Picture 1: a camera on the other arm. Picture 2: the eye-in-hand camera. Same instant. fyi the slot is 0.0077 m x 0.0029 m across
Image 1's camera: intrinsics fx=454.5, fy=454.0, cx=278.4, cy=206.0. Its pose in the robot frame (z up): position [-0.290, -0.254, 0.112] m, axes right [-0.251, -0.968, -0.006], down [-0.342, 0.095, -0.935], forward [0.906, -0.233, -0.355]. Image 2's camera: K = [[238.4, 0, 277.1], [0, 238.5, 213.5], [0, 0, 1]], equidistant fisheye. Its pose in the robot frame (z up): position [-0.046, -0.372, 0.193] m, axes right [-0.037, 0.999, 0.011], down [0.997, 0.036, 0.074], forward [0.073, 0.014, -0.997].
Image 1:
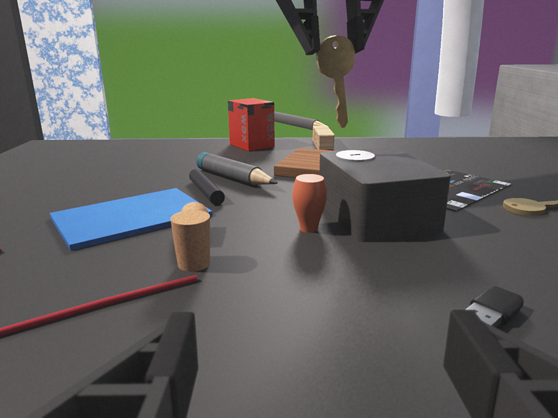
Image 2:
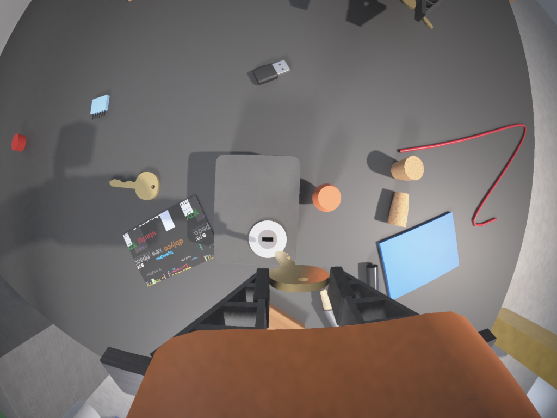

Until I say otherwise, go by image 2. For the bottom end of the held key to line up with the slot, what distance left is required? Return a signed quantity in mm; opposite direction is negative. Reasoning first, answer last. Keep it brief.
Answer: Tip at [279, 252], slot at [267, 239]
Gap along the axis ≈ 17.8 mm
Pushed straight in, it lands at [279, 246]
Its miss has a component of 11.6 px right
Scale that way ≈ 1.5 px/mm
Offset = 11.6 / 1.5 = 7.7 mm
So: 7.7

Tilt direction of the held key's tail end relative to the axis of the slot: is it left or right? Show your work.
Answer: Tip at [279, 252]
50 mm back along its center line: [301, 281]
If it were straight, that would be at [282, 282]
The difference has a component of 19.7 px right
At about 2.54 px/mm, that's 19.7 / 2.54 = 7.8 mm
Its tail end leans asin(7.8 / 50) = 9° that way, so its tip points left
So: Right

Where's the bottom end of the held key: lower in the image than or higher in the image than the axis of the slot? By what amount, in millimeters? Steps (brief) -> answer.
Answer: Tip at [279, 252], slot at [267, 239]
Gap along the axis ≈ 17.8 mm
Pushed straight in, it lands at [279, 246]
Its miss has a component of 7.2 px toward the bottom of the picture
Scale that way ≈ 1.47 px/mm
Offset = 7.2 / 1.47 = 4.9 mm
So: Lower, 4.9 mm

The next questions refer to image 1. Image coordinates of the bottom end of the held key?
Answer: [342, 127]

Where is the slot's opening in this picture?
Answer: [355, 154]

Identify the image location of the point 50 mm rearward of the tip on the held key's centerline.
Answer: [334, 47]

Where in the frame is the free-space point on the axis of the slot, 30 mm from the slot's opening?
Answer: [357, 109]

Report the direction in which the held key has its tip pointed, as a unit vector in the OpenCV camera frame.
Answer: [0.15, 0.91, 0.39]

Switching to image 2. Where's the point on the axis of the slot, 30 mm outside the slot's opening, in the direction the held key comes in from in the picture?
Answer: [265, 249]

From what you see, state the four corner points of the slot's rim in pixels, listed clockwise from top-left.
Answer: [261, 237], [273, 237], [273, 241], [261, 241]

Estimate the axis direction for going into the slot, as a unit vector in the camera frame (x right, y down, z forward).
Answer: [-0.01, -0.07, 1.00]

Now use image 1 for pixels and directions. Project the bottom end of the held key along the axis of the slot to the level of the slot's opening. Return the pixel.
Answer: [341, 153]

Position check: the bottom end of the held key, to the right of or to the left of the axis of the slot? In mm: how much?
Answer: Left, 9.0 mm

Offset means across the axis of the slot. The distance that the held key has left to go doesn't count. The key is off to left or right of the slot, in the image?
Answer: Left
